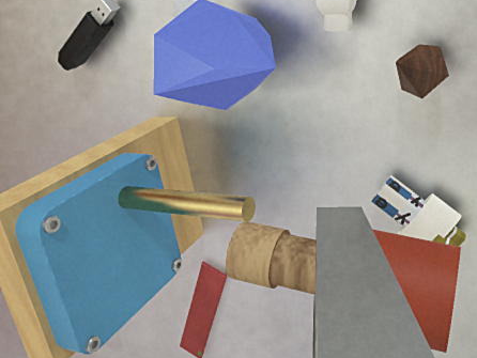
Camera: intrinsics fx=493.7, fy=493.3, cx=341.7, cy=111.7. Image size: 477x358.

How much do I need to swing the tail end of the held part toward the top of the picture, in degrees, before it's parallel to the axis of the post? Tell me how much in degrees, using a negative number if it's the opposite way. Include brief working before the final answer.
Leading end at [239, 249]
50 mm back along its center line: [410, 288]
If it were straight, that would be at [407, 272]
The difference has a component of 18.0 px toward the bottom of the picture
At about 4.05 px/mm, that's 18.0 / 4.05 = 4.4 mm
Its tail end leans asin(4.4 / 50) = 5° that way, so its leading end points toward the top of the picture
=> 5
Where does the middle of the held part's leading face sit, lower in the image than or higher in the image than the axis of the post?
lower
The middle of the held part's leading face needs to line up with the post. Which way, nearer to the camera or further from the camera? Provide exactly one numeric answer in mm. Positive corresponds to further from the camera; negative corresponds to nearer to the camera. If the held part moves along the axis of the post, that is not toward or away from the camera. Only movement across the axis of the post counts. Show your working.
Leading end at [239, 249], post at [248, 209]
Gap along the axis ≈ 27.1 mm
Pushed straight on, it lands at [164, 239]
Its miss has a component of 76.6 px nearer to the camera
Scale that way ≈ 1.67 px/mm
Offset = 76.6 / 1.67 = 45.9 mm
=> 45.9
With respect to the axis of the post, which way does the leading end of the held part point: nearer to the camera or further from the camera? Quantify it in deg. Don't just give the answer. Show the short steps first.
If it were straight, the held part would be seen about 58° from end-on
It's seen about 67° from end-on
Its tail end leans 67 - 58 = 9° further from the camera, so its leading end points nearer to the camera
=> nearer, 9°
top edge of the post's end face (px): [250, 196]
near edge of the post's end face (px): [242, 208]
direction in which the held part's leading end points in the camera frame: [-0.96, -0.14, 0.25]
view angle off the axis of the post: 58°
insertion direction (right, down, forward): [-0.93, -0.01, 0.37]
